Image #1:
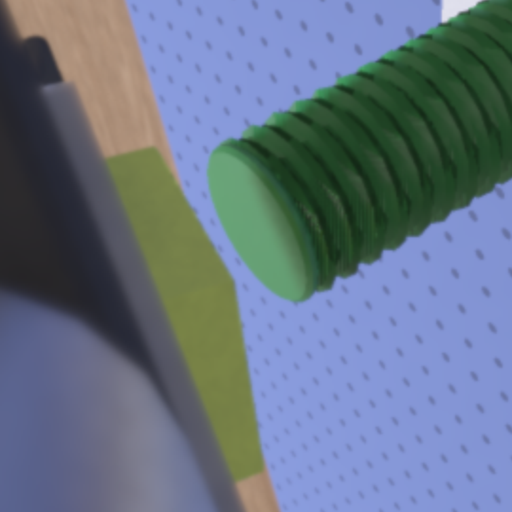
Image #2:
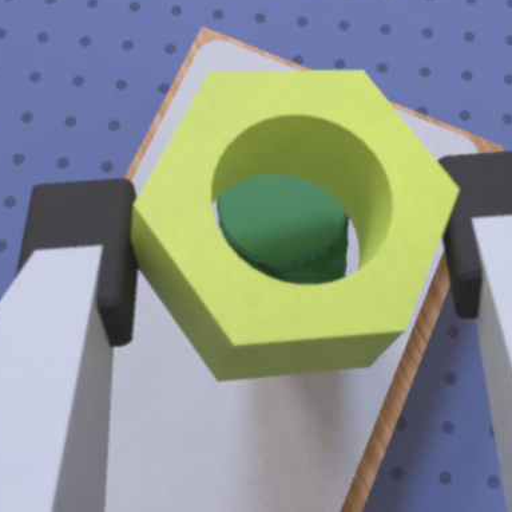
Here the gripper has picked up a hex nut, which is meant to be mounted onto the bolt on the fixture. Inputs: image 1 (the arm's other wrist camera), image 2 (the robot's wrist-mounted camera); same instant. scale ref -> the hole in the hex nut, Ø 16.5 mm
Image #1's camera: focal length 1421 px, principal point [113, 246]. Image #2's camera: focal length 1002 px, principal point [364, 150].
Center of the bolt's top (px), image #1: [254, 227]
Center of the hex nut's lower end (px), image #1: [188, 324]
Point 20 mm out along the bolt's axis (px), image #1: [57, 340]
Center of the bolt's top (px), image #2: [282, 198]
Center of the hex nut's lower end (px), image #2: [279, 248]
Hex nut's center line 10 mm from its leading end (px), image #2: [296, 211]
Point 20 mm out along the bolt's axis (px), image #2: [273, 142]
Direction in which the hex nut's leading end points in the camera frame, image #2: [-0.23, 0.43, 0.87]
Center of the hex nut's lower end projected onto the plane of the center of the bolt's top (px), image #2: [284, 271]
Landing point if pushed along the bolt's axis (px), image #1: [308, 254]
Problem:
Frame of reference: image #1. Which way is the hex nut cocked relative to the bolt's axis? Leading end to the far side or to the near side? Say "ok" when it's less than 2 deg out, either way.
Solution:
ok
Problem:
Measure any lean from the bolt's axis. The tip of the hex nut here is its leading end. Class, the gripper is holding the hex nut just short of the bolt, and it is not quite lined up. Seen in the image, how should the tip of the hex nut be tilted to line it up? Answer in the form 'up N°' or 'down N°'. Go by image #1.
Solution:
up 13.8°
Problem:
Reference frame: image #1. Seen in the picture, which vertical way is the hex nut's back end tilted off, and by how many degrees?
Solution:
Up, 13.8°
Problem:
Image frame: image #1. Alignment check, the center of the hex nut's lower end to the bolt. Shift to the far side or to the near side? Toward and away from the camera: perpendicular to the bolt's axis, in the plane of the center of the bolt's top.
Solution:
Far side
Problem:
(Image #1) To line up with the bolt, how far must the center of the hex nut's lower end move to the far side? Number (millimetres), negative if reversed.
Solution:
7.5
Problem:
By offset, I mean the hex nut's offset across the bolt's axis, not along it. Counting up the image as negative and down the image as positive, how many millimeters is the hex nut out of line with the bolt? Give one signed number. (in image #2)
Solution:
+8.5 mm
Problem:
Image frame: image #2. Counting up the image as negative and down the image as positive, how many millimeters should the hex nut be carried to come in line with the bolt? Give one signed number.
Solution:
-8.5 mm
